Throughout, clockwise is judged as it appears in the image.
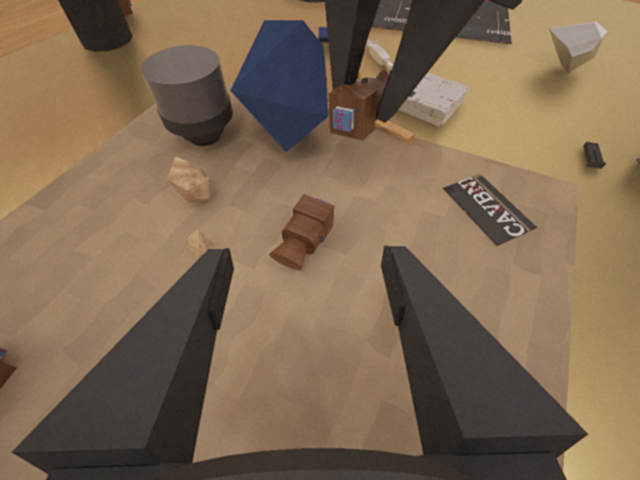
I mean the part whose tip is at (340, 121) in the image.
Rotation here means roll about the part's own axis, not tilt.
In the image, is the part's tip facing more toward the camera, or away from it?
toward

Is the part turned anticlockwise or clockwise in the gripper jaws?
anticlockwise
